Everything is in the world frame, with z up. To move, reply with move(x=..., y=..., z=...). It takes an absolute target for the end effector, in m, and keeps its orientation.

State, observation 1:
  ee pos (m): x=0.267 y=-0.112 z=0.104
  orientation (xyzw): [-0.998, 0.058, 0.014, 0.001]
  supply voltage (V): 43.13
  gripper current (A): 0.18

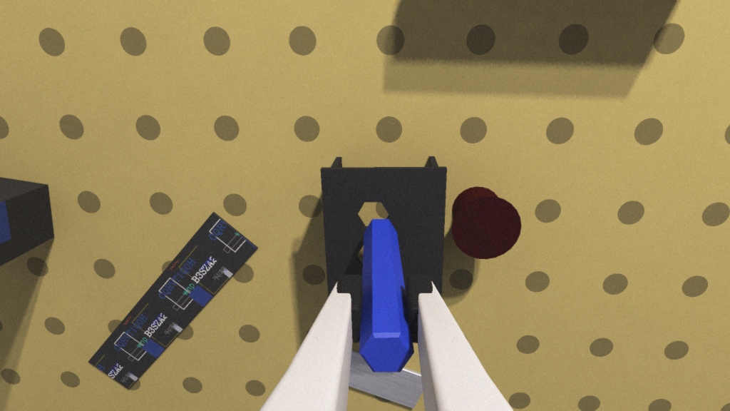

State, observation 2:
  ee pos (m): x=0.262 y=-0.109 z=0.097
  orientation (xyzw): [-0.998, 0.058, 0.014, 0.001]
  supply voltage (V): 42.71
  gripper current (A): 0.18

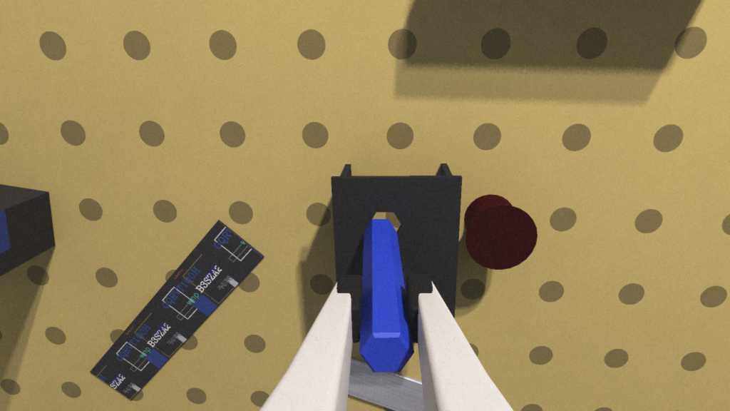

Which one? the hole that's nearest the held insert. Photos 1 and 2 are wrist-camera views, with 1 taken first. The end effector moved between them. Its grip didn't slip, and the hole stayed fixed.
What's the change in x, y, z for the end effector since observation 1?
x=-0.005 y=0.003 z=-0.007
